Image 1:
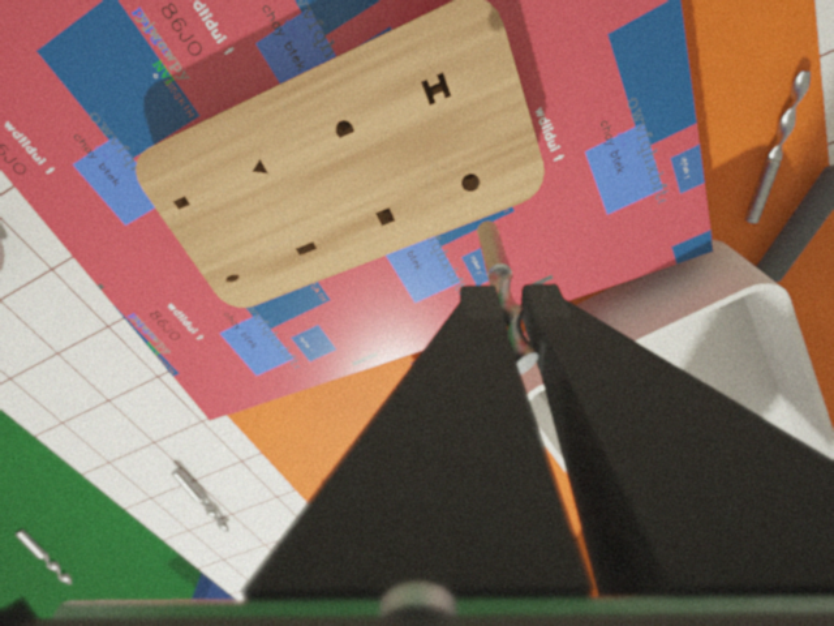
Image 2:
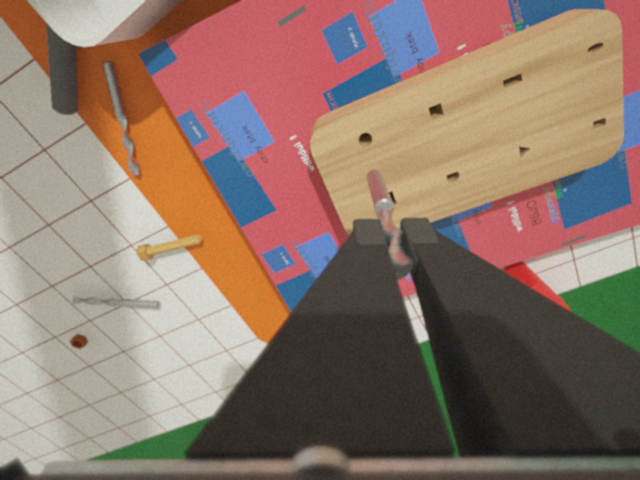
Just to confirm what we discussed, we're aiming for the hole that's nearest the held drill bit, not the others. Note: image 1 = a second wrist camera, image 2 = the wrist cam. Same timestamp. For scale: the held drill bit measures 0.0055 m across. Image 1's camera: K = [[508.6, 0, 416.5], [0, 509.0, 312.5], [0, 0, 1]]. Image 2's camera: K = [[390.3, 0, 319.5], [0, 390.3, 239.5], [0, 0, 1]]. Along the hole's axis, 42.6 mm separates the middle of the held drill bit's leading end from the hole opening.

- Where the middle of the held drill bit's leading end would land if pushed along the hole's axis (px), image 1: [473, 182]
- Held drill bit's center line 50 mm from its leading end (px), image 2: [398, 253]

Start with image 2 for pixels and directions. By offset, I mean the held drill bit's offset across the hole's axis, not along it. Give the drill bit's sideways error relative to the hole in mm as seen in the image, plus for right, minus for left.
-0.9 mm

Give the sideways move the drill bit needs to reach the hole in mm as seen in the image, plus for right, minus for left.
+0.9 mm
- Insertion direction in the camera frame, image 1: [0.01, -0.51, 0.86]
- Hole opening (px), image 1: [470, 182]
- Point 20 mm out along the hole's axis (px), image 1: [476, 202]
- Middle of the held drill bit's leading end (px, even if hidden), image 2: [374, 176]
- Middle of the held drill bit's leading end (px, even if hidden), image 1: [487, 230]
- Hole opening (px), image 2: [365, 139]
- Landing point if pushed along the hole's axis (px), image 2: [363, 140]
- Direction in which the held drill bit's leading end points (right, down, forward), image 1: [0.01, -0.53, 0.85]
